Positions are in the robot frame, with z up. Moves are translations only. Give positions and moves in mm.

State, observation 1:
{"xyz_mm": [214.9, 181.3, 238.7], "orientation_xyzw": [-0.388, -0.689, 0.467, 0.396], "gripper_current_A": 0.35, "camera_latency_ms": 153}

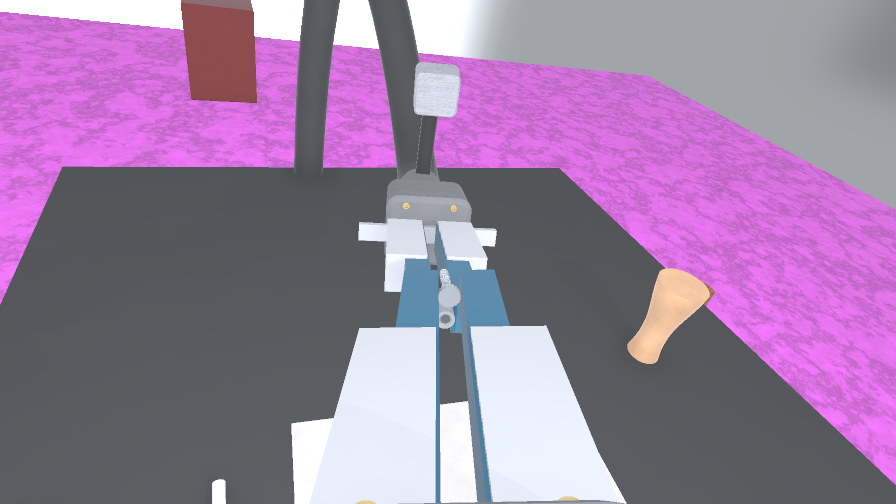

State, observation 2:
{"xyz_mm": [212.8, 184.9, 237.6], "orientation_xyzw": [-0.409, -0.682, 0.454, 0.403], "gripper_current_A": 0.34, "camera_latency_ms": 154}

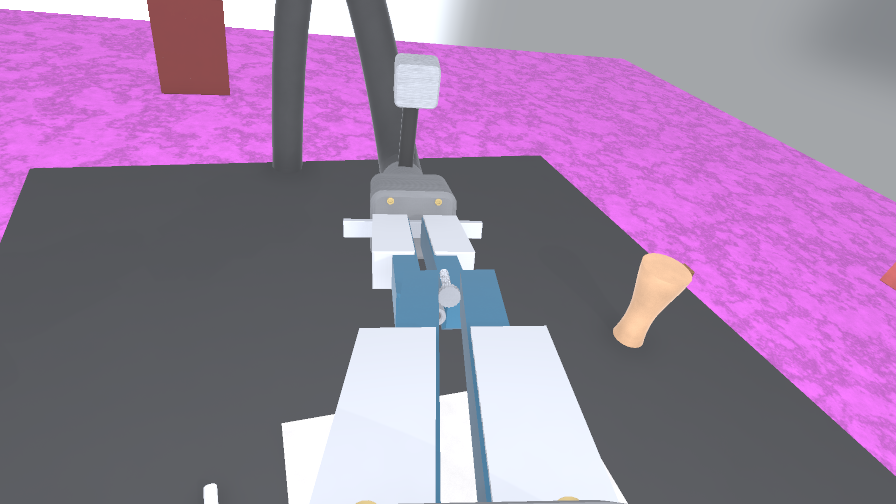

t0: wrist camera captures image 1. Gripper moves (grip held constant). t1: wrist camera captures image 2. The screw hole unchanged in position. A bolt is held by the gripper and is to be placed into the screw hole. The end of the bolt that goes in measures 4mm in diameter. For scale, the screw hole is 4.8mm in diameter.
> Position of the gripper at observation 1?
[214.9, 181.3, 238.7]

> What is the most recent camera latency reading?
154 ms

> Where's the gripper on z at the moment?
237.6 mm
